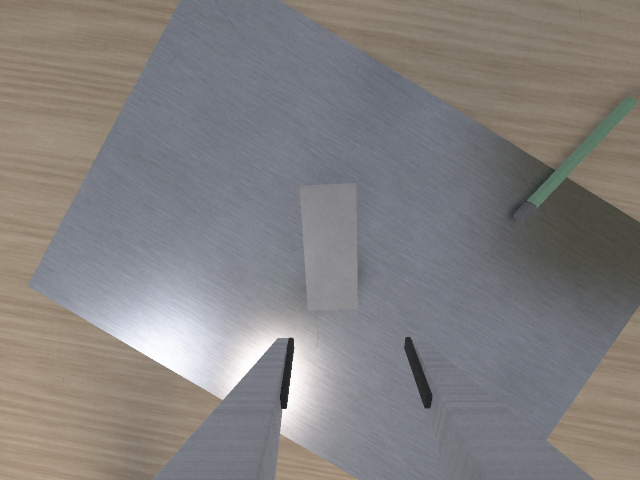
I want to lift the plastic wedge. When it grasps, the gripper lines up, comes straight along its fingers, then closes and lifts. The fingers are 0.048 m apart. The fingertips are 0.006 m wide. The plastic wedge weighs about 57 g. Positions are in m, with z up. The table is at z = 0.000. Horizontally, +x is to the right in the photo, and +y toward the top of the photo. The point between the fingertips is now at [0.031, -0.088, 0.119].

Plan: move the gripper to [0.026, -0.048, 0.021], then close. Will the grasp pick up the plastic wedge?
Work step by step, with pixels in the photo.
Open fingertips: [300, 238] and [363, 237]
Their height above the table: 0.021 m
Way in: clear.
Between the pads: nothing. They close 0.003 m short of it.
Answer: No.

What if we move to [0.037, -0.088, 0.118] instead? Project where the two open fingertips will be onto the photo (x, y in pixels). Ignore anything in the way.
[308, 341] and [418, 341]

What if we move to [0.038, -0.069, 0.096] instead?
[312, 288] and [407, 287]

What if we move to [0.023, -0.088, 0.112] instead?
[277, 335] and [381, 335]

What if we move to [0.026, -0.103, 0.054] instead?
[297, 323] and [370, 323]
